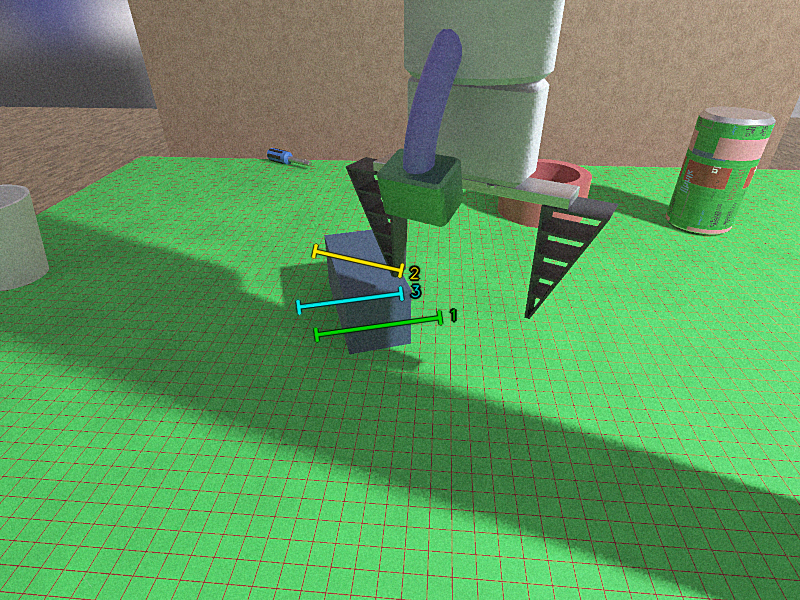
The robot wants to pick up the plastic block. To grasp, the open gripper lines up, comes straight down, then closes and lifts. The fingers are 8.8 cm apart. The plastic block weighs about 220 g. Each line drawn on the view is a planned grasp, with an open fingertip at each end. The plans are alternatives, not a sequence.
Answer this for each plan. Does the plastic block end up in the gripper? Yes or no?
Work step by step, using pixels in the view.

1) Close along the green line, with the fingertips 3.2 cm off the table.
Open fingertips: [316, 334] and [439, 317]
Way in: clear.
Between the pads: nothing. They close 0.5 cm to the side of it.
Answer: No

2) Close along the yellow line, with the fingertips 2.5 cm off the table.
Open fingertips: [314, 251] and [401, 270]
Way in: clear.
The fingers overlap it by 2.4 cm from their tips.
They meet a corner or a slope.
That's too steep for friction to hold.
Answer: No
